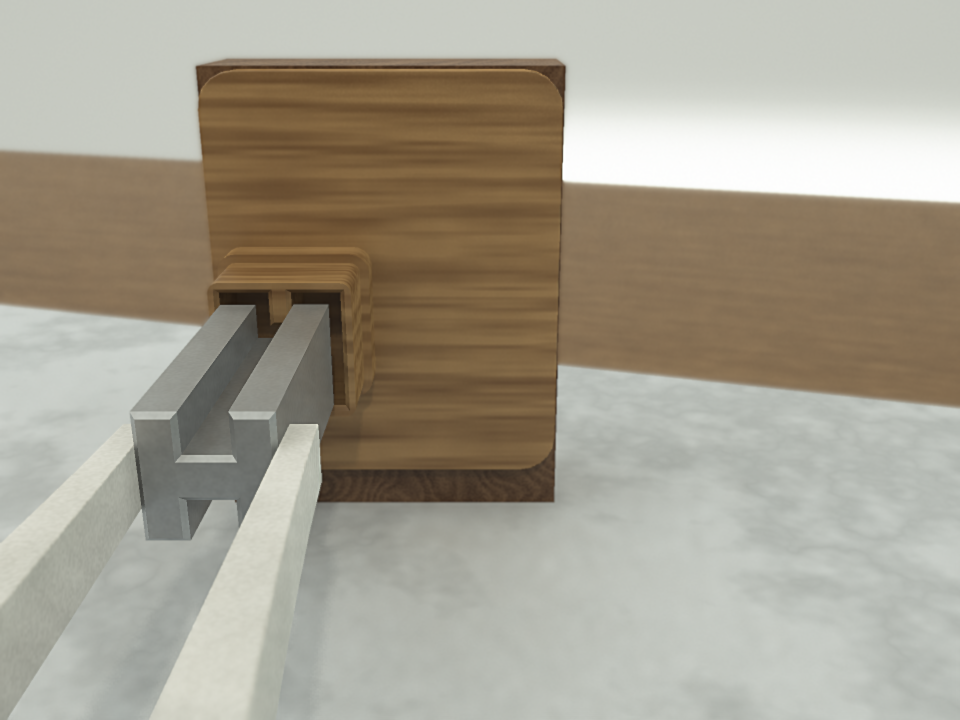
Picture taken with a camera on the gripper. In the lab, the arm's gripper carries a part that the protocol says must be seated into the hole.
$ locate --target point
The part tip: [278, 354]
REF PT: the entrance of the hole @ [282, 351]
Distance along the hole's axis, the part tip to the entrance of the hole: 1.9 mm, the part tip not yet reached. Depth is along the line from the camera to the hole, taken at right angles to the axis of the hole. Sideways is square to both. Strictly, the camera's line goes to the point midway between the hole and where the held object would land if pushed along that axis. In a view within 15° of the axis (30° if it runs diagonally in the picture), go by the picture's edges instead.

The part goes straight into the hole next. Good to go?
Yes. It's lined up and straight, so slide it straight in.
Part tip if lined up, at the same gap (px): [281, 354]
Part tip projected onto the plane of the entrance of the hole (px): [280, 351]
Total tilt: 0°
